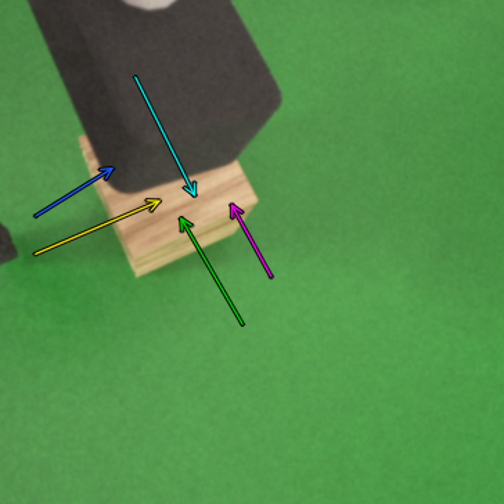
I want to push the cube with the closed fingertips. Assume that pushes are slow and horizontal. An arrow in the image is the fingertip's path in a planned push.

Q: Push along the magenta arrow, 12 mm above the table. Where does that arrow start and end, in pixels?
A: From (271, 276) to (231, 205)

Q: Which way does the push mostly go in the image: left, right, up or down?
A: up

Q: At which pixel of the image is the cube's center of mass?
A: (164, 190)

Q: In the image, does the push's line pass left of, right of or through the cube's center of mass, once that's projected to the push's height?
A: Right of it

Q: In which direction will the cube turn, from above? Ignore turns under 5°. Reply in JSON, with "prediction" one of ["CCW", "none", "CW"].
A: {"prediction": "CCW"}
